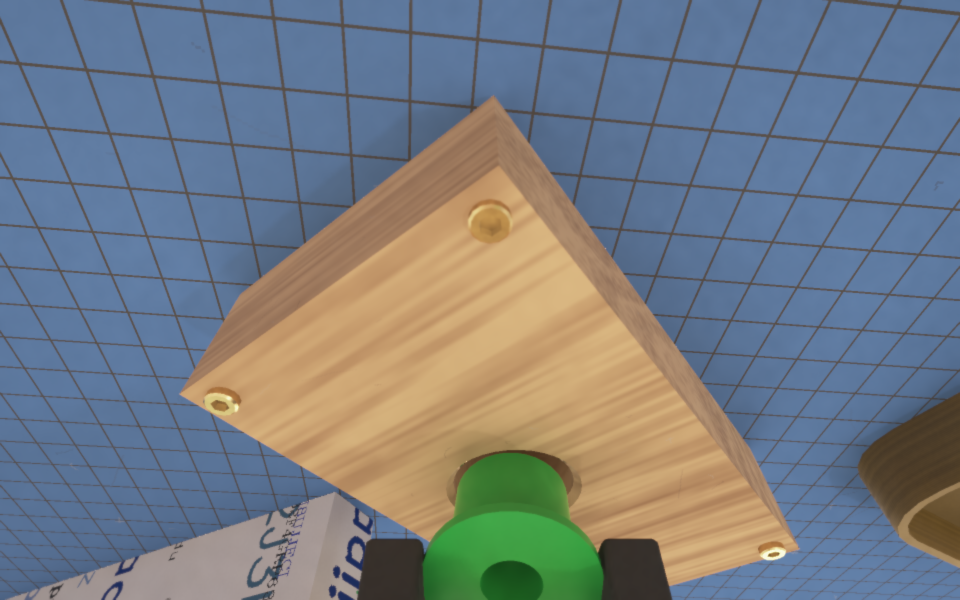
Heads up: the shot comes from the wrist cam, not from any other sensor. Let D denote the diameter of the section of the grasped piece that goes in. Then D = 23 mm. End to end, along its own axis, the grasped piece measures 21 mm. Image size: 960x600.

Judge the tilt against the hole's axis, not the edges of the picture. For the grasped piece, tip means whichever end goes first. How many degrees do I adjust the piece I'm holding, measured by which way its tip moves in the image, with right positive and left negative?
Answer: -2°
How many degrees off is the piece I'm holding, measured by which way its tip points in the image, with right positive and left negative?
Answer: 2°
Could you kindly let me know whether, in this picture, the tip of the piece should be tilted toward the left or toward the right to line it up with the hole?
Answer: The tip should be tilted toward the left.
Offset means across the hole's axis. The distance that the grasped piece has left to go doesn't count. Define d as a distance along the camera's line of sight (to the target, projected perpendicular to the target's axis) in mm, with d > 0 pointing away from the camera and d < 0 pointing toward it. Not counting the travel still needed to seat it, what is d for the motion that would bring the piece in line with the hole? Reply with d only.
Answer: 3.3
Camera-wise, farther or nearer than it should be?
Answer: Nearer
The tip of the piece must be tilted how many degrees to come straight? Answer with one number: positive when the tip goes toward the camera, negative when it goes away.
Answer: +19°
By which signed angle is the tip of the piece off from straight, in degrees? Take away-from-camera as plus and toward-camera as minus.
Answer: +19°
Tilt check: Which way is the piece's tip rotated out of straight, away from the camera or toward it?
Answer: The tip is rotated 19° away from the camera.
